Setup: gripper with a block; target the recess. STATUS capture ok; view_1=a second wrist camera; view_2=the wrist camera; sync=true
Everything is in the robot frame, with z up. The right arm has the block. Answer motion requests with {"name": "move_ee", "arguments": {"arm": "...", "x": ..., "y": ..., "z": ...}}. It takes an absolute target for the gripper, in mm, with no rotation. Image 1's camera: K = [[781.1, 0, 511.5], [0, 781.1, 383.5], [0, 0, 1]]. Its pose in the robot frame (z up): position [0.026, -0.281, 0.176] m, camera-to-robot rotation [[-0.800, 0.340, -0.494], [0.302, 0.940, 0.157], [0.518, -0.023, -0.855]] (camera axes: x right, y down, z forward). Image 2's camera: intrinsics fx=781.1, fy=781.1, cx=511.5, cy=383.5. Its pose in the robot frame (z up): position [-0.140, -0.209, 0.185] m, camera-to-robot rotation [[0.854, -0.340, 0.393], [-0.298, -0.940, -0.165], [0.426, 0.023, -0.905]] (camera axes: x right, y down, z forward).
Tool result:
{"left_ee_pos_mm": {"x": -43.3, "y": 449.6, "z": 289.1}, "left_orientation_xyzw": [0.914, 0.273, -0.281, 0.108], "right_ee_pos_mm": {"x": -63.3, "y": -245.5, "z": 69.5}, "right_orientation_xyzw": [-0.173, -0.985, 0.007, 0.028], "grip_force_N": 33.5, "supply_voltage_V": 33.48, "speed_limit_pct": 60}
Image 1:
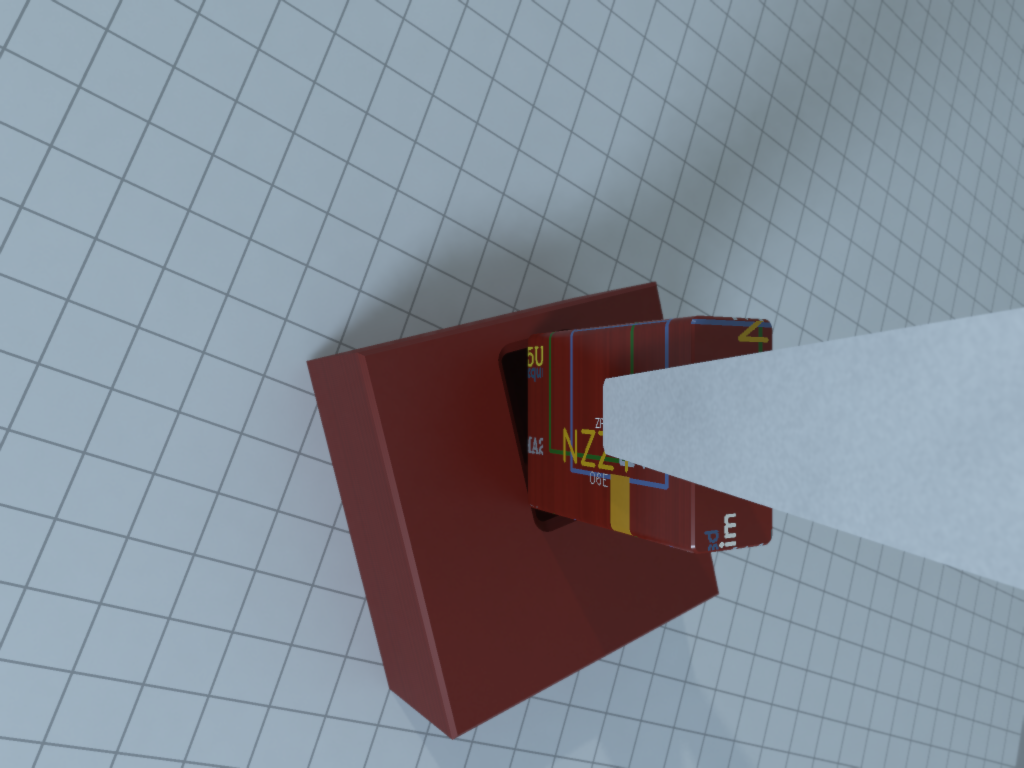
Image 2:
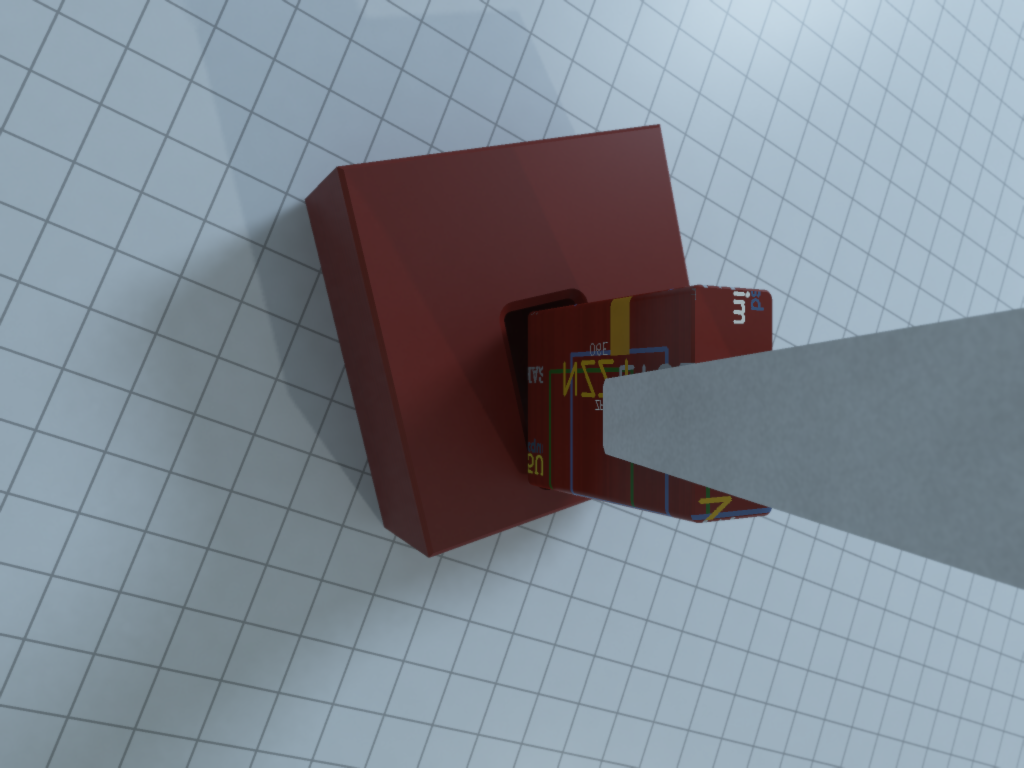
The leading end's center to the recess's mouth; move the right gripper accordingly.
{"name": "move_ee", "arguments": {"arm": "right", "x": -62.3, "y": -243.7, "z": 68.5}}
